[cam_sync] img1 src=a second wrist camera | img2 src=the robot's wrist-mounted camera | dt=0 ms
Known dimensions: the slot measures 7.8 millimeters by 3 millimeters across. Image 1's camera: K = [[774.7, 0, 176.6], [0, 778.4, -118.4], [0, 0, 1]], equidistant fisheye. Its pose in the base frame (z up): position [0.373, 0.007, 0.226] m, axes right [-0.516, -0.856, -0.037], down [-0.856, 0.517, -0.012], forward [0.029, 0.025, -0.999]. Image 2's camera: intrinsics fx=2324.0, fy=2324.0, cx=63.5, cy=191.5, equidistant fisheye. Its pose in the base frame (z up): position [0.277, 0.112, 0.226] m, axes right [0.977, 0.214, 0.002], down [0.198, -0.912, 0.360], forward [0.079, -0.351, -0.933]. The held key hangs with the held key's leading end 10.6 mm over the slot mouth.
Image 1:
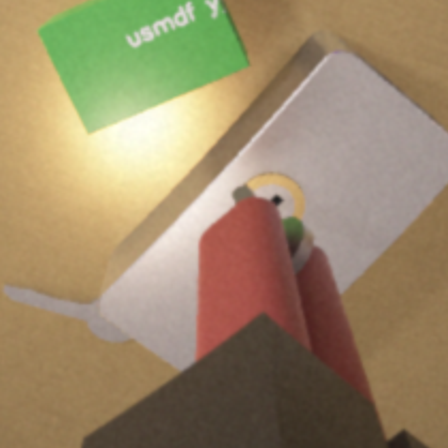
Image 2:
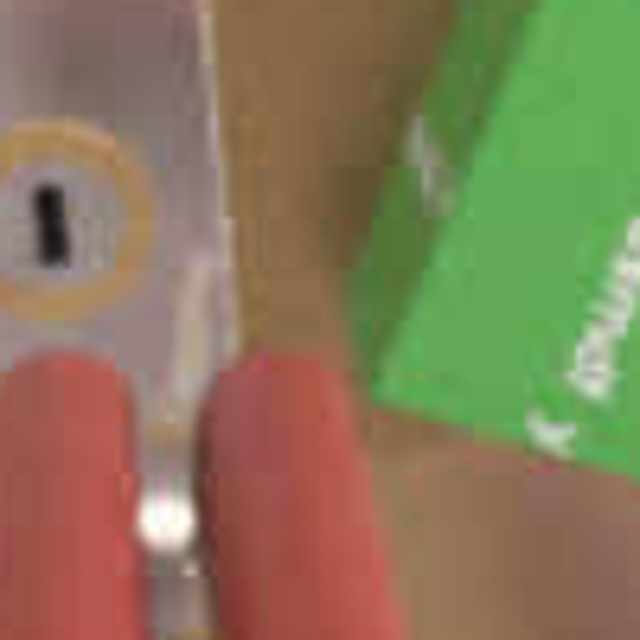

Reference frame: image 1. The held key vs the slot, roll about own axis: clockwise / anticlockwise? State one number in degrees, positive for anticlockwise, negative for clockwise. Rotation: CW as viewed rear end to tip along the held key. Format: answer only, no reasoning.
-6
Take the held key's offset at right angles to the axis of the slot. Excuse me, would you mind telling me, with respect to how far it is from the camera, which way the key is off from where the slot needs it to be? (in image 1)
Too near the camera
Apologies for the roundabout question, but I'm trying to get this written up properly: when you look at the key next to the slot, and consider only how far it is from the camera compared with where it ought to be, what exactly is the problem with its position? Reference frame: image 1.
It's too close to the camera
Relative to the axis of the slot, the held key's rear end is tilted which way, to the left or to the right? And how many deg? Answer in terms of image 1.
Unclear from this view: probably between 17° left and 17° right. A closer look or another angle would help.
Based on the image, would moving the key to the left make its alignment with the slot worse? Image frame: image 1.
Yes
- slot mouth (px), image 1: [270, 206]
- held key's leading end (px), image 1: [237, 192]
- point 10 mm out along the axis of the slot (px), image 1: [273, 222]
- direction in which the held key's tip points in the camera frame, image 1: [-0.14, 0.02, 0.99]
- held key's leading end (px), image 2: [200, 263]
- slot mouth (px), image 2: [51, 226]
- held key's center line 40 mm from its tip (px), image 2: [167, 547]
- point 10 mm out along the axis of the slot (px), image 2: [51, 269]
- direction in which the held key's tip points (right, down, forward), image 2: [0.11, -0.48, 0.87]
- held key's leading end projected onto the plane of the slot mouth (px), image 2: [193, 217]
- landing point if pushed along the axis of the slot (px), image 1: [235, 177]
